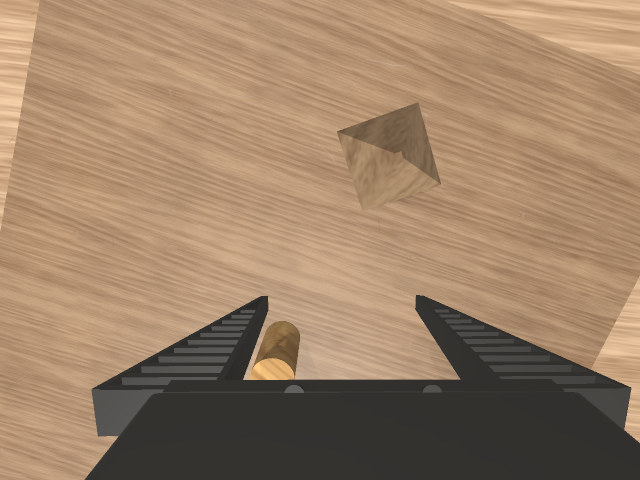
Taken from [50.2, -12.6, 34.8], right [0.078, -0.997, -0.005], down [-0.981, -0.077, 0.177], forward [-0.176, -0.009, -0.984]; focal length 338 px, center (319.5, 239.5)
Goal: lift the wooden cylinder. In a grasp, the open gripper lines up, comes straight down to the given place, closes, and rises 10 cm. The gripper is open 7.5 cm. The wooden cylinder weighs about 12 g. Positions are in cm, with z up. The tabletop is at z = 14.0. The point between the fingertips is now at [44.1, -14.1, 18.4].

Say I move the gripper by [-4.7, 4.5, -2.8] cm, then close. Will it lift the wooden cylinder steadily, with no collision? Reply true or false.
true

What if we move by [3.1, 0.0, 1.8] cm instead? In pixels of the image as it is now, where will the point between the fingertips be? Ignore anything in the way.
[350, 250]
